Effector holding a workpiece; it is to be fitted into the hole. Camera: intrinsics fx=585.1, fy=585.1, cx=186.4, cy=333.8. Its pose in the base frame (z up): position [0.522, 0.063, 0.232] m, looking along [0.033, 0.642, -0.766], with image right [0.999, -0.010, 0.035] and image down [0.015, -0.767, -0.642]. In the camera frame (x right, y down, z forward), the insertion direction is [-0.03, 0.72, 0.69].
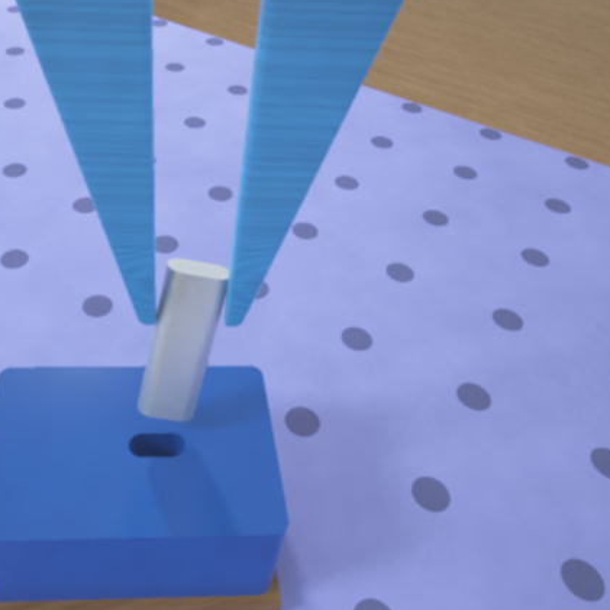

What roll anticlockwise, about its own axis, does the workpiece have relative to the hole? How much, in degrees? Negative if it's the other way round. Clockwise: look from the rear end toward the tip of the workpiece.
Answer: -1.8

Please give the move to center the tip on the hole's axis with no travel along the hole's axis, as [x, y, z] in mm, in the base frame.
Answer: [-2.4, -6.3, 0.7]

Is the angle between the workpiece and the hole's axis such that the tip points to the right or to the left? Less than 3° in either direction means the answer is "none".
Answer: left

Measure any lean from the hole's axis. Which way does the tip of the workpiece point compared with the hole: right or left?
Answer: Left

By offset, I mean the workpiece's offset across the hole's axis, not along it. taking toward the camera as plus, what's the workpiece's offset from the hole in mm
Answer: -6.3 mm

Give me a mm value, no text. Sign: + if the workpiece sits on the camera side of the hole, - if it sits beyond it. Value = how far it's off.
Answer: -6.3

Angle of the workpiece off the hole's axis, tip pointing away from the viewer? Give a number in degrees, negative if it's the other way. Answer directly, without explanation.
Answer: -12.1

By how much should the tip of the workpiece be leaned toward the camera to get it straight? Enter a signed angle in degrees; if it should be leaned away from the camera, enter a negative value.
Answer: -12.1°

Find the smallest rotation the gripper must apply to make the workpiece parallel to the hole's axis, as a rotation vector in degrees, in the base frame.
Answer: [12, -10, 1]

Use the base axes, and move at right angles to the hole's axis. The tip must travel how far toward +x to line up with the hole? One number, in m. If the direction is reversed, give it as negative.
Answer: -0.0024

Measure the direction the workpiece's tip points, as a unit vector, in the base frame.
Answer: [-0.17, -0.31, -0.94]

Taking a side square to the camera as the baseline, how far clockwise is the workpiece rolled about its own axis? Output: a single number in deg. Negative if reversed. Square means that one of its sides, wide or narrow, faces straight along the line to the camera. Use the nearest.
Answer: -8.5
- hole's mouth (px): (157, 444)
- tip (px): (165, 409)
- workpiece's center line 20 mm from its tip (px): (179, 353)
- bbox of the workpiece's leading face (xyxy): [137, 398, 193, 421]
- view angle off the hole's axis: 35.3°
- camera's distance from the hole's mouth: 17.4 cm
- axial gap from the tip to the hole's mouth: 0.0084 m
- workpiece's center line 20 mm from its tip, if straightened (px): (166, 362)
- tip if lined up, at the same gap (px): (156, 427)
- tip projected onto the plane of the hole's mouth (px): (165, 427)
